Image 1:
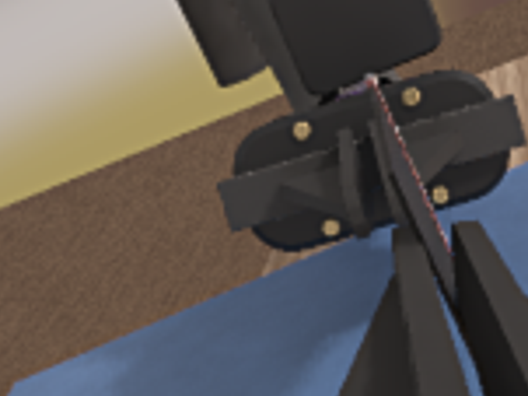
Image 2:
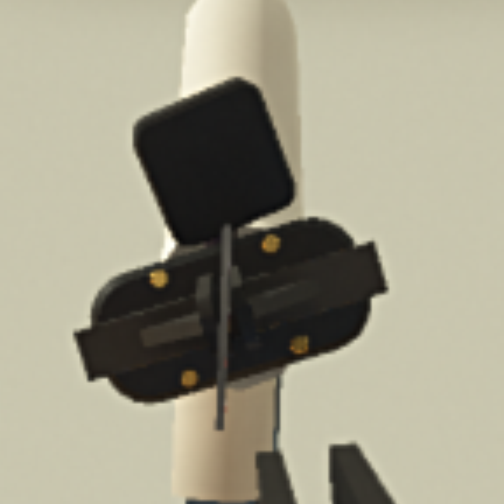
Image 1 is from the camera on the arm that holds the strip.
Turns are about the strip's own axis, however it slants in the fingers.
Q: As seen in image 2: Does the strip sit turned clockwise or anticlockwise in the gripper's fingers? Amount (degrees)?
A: Clockwise, 19°
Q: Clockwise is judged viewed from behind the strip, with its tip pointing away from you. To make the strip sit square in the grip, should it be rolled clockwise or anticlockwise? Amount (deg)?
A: Clockwise, 19°
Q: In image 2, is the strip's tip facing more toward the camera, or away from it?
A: Toward
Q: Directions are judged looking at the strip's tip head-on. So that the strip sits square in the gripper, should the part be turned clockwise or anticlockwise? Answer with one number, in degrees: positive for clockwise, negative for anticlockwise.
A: -19
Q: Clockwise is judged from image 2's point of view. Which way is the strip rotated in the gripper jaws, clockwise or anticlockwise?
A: Clockwise
